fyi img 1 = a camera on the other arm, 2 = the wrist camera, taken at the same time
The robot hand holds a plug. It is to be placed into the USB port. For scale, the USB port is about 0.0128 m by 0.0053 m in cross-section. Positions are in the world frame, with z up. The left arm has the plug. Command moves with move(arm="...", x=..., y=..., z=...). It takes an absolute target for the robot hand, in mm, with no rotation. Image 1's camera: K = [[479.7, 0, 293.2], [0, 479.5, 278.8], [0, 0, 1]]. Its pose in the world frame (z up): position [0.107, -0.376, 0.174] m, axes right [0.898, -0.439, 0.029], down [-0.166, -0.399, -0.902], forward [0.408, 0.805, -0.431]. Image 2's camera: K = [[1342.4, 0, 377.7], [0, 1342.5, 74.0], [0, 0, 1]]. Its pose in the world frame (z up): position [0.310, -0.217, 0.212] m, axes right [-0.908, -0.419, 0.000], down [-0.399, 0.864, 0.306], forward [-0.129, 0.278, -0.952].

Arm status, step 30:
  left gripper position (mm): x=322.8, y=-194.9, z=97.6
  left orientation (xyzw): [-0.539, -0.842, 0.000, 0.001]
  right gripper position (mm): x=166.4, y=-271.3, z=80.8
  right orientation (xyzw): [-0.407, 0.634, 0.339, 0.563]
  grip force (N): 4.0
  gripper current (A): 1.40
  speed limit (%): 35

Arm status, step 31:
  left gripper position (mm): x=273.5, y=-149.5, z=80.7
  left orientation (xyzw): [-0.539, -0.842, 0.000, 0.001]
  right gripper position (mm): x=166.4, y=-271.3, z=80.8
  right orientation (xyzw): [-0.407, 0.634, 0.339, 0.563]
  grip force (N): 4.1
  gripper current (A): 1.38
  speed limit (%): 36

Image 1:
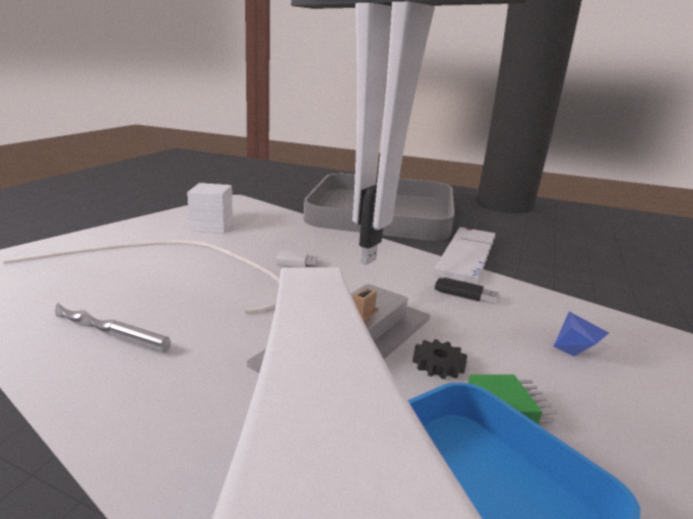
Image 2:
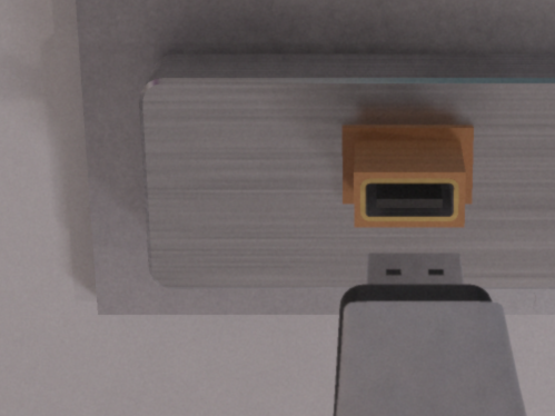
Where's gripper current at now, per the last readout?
1.38 A
